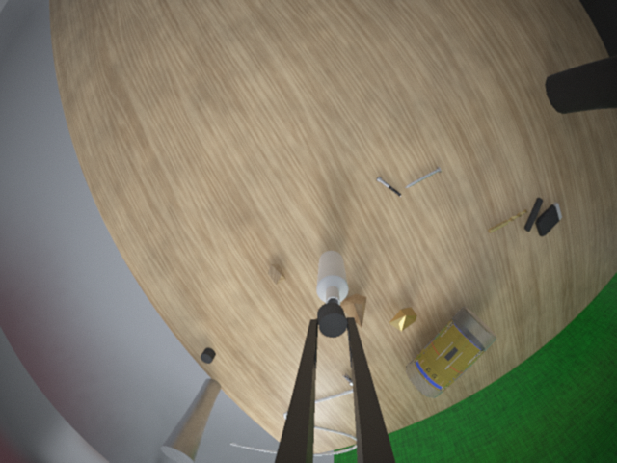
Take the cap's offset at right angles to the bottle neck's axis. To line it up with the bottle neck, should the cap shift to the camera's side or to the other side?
the other side

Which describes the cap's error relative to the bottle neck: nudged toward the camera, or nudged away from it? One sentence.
It's nudged toward the camera.

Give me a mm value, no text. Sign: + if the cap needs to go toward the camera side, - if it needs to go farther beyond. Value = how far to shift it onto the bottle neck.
-4.3

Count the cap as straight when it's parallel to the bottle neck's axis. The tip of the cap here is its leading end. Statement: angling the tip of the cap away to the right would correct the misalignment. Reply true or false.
true

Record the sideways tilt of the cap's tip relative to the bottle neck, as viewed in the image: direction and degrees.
Left, 6°

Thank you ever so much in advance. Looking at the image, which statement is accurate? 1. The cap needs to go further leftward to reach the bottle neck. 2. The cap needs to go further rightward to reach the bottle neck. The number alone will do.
2

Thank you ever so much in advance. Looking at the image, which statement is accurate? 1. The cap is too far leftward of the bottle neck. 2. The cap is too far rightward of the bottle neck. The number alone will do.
1

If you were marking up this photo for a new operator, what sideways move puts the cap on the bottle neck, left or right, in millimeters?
Right, 2.0 mm
